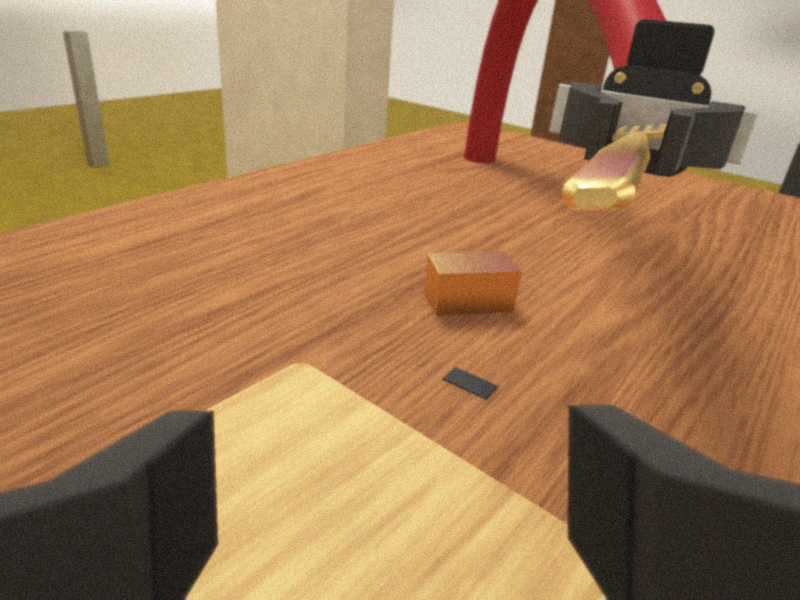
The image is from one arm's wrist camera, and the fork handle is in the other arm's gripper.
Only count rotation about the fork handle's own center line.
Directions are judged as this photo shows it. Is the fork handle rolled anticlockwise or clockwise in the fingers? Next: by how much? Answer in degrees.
13 degrees anticlockwise
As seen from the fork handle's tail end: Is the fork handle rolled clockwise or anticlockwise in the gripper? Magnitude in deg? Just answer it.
13 degrees clockwise
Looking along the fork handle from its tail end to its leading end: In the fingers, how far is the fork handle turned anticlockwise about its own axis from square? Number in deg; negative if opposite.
-13
